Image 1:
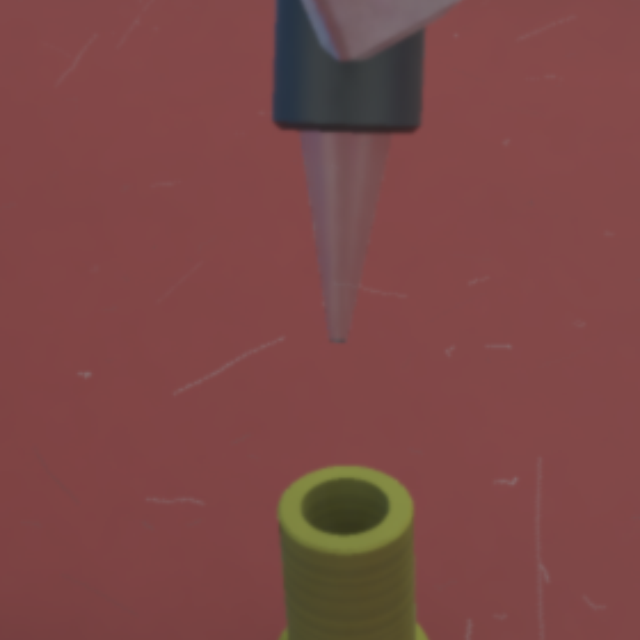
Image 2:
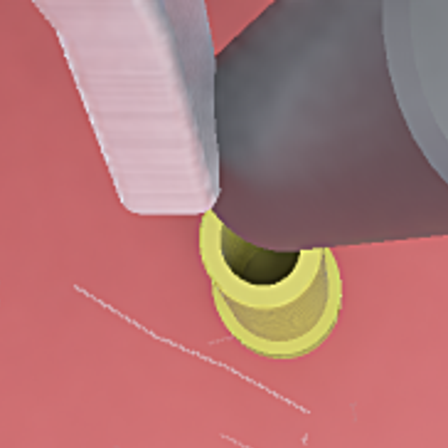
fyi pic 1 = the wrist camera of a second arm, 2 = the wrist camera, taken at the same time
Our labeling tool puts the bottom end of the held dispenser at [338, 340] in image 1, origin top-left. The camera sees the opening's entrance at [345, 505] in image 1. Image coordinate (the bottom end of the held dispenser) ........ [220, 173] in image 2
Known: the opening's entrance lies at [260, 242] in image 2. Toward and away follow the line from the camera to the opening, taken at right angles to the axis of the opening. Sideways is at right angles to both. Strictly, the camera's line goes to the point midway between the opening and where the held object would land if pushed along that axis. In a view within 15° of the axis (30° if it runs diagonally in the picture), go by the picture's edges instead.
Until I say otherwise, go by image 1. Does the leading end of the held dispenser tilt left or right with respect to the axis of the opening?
Left
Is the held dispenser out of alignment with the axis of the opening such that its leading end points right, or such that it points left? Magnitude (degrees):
Left, 5°
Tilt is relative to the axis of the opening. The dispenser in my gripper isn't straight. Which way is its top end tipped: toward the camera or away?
Away from the camera.
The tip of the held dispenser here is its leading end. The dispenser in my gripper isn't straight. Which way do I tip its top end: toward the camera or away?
Toward the camera.
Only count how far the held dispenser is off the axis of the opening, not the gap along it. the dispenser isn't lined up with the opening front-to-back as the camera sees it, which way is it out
forward, toward the camera
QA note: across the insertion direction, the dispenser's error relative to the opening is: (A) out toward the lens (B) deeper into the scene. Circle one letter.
A
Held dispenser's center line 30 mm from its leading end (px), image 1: [347, 83]
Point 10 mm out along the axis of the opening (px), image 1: [341, 441]
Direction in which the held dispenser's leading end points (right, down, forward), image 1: [-0.03, 1.00, 0.09]
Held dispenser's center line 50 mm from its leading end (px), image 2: [367, 108]
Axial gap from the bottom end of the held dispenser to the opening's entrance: 26 mm
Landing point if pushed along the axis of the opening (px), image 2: [247, 239]
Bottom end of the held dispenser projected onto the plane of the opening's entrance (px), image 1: [347, 515]
